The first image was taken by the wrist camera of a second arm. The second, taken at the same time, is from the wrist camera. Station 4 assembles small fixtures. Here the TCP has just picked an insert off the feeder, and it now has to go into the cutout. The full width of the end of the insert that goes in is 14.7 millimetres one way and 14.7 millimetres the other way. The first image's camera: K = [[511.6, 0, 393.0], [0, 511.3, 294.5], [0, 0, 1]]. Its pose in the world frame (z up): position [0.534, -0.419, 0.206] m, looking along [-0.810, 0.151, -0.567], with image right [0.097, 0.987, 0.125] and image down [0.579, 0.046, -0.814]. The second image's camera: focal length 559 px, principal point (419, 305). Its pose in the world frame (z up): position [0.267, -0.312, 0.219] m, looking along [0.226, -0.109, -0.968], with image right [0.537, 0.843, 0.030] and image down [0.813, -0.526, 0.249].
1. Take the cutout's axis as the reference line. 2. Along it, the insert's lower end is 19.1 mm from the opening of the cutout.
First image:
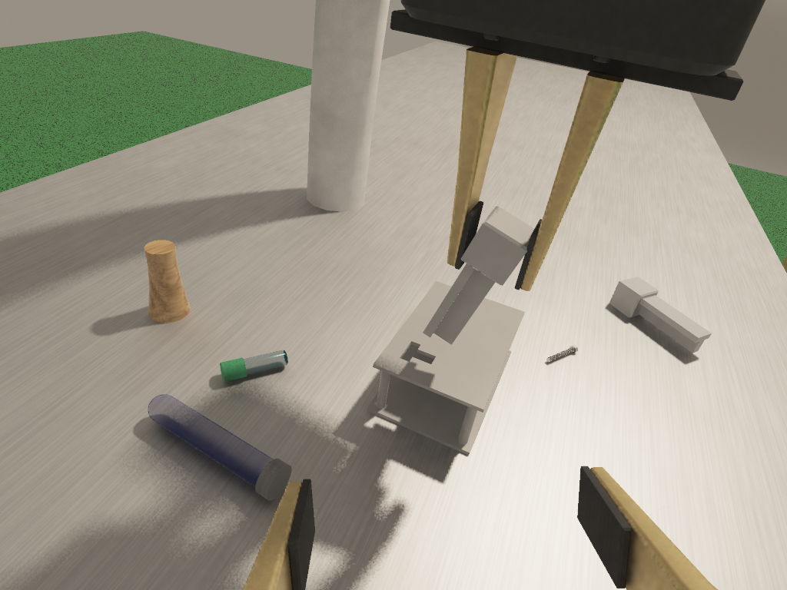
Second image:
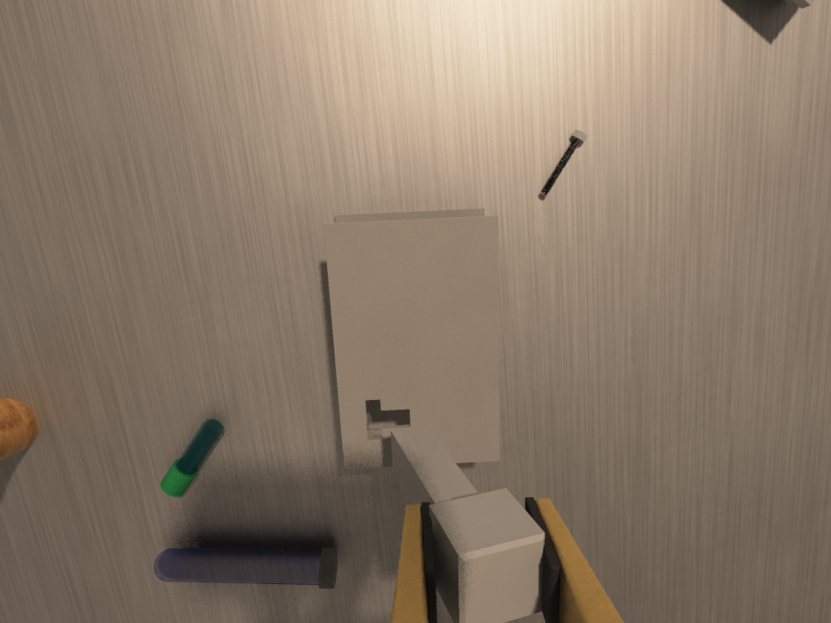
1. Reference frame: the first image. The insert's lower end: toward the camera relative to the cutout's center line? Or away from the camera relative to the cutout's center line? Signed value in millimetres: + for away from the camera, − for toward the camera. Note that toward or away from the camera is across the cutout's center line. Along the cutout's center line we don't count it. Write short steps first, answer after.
The first image: tip at (440, 333), cutout at (419, 354)
The second image: tip at (413, 446), cutout at (388, 419)
Let g be the gap along the axis, d the offset away from the first image's camera, and s the offset to the right in the first image
s ≈ 8.1 mm
In the first image it looks 12.4 mm out along the axis: 0.76 g + 0.65 d - 0.01 s = 12.4
In the second image it looks 8.5 mm out along the axis: 0.44 g - 0.85 d - 0.3 s = 8.5
Solving: g = 19.0 mm, d = -3.0 mm
Answer: -3.0
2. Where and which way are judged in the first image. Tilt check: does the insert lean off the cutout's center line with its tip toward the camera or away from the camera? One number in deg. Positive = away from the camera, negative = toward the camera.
3
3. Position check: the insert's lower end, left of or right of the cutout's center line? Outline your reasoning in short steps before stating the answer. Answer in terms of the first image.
Tip at (440, 333), cutout at (419, 354)
Gap along the axis ≈ 19.1 mm
Pushed straight in, it lands at (434, 362)
Its miss has a component of 15.9 px right
Scale that way ≈ 1.96 px/mm
Offset = 15.9 / 1.96 = 8.1 mm
Answer: Right
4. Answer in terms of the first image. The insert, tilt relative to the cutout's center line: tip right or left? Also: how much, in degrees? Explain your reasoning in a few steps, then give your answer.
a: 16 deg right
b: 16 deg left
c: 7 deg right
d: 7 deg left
Tip at (440, 333)
50 mm back along its center line: (491, 257)
If it were straight, that would be at (461, 243)
The difference has a component of 31.9 px right
At about 2.35 px/mm, that's 31.9 / 2.35 = 13.6 mm
Its rear end leans asin(13.6 / 50) = 16° that way, so its tip points left
Answer: b
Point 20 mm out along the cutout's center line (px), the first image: (425, 324)
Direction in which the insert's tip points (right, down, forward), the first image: [-0.37, 0.69, 0.62]
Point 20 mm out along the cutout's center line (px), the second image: (386, 446)
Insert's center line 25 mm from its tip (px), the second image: (438, 486)
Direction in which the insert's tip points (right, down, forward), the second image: [-0.31, -0.22, 0.93]
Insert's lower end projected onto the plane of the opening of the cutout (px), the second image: (412, 420)
